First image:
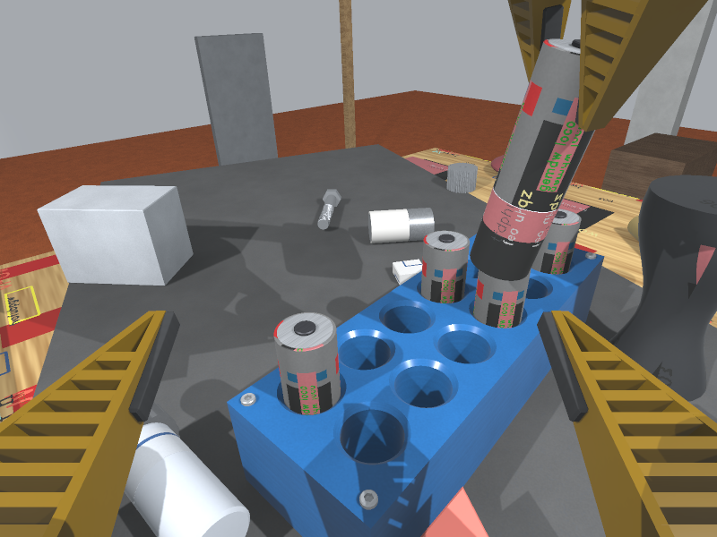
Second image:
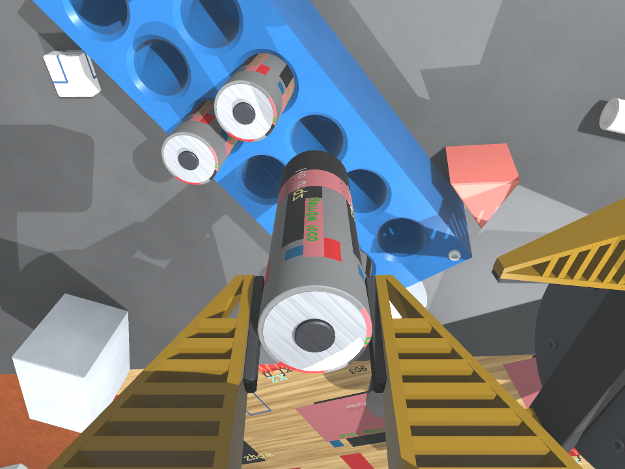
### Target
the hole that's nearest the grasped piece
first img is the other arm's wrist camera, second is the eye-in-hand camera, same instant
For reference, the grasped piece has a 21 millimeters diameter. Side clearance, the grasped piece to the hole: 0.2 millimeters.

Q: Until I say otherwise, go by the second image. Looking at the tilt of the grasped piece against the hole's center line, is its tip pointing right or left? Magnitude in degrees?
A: Left, 7°
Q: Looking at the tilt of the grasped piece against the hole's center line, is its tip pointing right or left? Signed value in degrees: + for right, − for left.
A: -7
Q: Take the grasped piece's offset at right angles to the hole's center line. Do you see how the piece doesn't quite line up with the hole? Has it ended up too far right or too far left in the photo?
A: It's ended up too far right.
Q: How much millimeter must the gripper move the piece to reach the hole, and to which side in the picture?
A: 4.1 mm to the left
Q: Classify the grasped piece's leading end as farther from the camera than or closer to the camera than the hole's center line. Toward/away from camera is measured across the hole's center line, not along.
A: Closer
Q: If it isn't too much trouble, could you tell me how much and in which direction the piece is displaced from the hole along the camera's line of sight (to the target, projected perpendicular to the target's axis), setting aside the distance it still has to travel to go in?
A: 8.2 mm toward the camera
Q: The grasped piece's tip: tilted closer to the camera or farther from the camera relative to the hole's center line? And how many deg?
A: Farther, 10°
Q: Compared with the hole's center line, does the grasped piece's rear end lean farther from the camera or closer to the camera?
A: Closer
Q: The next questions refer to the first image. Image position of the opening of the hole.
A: (464, 342)
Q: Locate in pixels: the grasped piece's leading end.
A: (498, 262)
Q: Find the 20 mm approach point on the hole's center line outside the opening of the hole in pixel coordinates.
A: (469, 302)
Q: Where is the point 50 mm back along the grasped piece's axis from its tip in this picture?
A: (554, 124)
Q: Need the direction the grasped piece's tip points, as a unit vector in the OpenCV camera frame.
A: [-0.12, 0.78, 0.61]
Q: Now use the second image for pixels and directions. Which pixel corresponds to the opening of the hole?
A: (315, 142)
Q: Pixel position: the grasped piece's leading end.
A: (314, 181)
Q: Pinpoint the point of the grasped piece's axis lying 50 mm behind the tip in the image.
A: (314, 271)
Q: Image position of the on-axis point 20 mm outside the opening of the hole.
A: (306, 167)
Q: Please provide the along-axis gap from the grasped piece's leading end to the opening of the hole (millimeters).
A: 40.6 mm
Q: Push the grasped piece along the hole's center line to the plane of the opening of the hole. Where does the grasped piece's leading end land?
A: (331, 127)
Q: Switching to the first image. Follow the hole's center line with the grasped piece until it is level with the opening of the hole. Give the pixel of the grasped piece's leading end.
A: (485, 350)
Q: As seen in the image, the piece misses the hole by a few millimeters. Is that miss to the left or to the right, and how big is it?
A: To the right, 8.7 mm
